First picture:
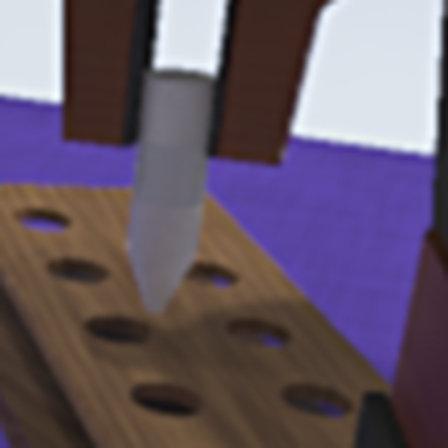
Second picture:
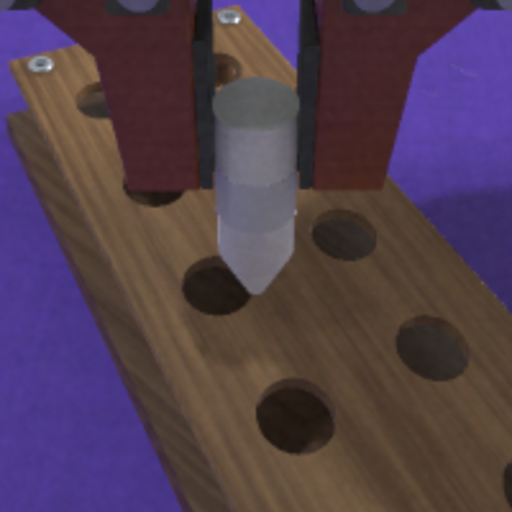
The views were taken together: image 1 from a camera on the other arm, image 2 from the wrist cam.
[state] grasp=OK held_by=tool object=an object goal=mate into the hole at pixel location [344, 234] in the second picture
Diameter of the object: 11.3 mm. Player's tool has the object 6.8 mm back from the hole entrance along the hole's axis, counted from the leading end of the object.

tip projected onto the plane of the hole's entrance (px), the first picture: (147, 348)
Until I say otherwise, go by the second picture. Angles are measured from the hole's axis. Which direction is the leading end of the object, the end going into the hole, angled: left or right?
right
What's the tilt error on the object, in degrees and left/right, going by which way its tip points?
5° right
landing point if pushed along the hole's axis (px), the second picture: (252, 312)
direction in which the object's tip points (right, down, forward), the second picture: [0.00, 0.78, 0.63]
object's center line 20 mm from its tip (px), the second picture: (256, 197)
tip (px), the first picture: (154, 310)
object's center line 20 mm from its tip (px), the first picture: (169, 188)
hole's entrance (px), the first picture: (258, 331)
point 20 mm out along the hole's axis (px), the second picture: (362, 155)
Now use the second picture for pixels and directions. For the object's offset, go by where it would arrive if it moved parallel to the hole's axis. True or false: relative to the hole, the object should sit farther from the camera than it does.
True
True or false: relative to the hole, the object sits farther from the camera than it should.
False
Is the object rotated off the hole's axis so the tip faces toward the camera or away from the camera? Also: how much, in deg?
toward, 1°
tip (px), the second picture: (256, 287)
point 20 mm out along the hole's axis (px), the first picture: (285, 221)
